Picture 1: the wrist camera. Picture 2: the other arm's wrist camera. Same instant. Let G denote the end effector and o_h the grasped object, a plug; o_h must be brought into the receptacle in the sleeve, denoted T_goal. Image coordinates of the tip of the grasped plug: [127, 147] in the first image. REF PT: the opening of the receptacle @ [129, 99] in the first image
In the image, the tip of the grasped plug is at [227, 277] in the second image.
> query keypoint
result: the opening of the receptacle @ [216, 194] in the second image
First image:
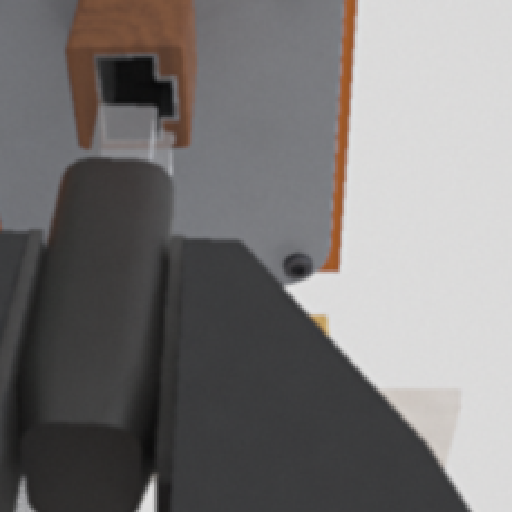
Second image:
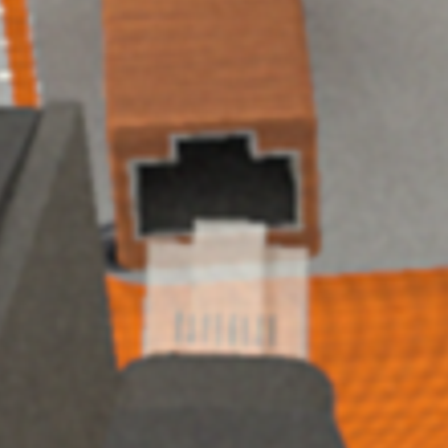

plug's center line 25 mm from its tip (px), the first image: [110, 270]
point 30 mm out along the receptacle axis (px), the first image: [105, 247]
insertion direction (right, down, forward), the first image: [0.04, -0.68, 0.73]
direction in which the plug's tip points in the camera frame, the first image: [0.02, -0.63, 0.78]
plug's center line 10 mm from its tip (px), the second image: [224, 366]
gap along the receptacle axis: 10 mm
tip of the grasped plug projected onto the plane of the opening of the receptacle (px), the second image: [220, 188]
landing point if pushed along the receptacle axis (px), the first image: [134, 101]
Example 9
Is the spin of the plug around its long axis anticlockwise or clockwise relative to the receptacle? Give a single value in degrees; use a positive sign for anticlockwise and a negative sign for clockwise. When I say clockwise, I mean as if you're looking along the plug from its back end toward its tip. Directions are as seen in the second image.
-5
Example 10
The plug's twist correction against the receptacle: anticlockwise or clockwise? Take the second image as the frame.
The twist correction is anticlockwise.
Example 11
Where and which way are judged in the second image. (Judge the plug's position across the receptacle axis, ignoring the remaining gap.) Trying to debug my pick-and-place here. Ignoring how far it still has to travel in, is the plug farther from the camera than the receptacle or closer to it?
Closer
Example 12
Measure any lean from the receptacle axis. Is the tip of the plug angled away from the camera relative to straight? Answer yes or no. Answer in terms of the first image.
yes
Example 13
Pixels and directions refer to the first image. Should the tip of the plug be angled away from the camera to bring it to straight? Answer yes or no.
no
